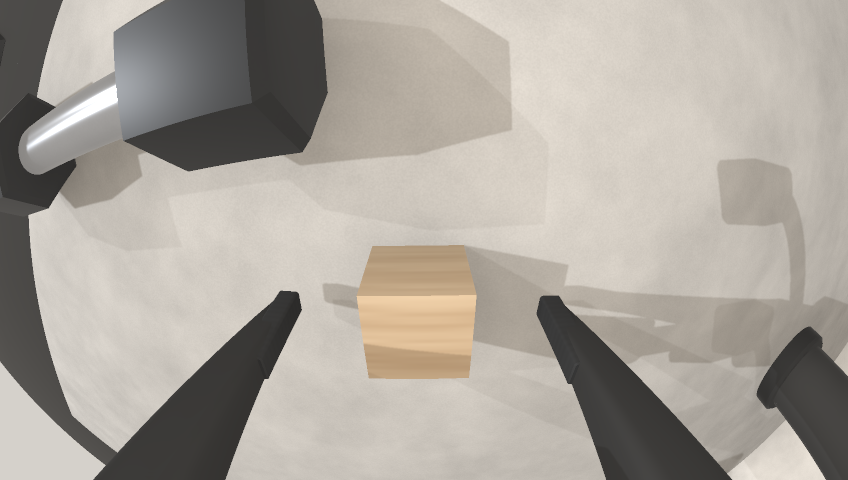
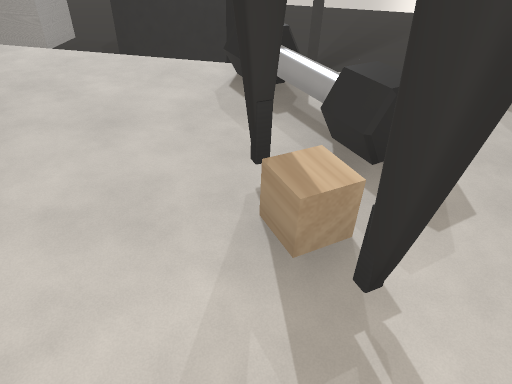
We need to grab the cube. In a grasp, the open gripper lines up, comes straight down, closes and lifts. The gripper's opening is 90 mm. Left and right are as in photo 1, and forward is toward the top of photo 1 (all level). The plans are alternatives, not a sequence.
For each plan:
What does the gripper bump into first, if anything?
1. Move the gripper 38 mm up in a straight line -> Nothing
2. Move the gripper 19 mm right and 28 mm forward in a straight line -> Nothing
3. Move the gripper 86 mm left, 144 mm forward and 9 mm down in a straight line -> The dumbbell
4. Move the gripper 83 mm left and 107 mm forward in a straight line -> The dumbbell
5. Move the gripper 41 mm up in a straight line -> Nothing
